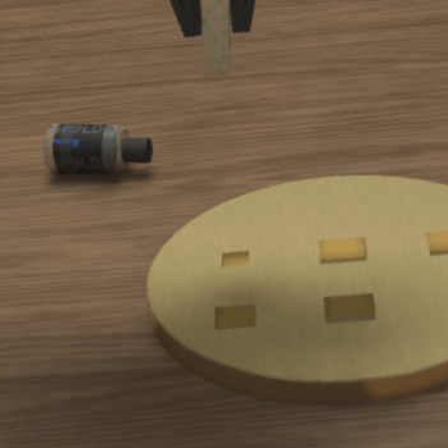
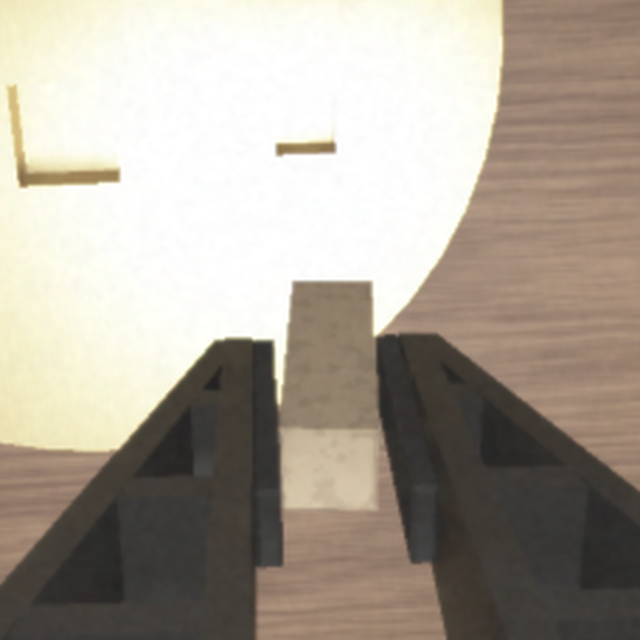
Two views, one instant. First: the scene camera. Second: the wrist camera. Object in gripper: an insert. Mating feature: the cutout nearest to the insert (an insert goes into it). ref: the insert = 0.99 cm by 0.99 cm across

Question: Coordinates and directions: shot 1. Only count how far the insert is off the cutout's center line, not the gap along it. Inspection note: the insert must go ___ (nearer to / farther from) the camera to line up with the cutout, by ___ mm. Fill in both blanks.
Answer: Nearer to, 3.9 mm
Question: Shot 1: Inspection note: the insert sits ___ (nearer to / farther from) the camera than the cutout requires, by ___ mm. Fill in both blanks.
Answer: Farther from, 3.9 mm
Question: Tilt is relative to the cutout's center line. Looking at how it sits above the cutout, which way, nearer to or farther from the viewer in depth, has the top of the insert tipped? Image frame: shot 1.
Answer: Away from the viewer
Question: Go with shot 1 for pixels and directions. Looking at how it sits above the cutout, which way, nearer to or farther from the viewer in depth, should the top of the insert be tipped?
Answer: Toward the viewer
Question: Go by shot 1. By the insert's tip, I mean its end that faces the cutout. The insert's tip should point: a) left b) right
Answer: b
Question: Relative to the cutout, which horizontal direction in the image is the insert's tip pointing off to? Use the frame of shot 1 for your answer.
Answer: Left
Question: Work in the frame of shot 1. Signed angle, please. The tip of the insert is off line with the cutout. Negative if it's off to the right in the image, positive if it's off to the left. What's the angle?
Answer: 5°
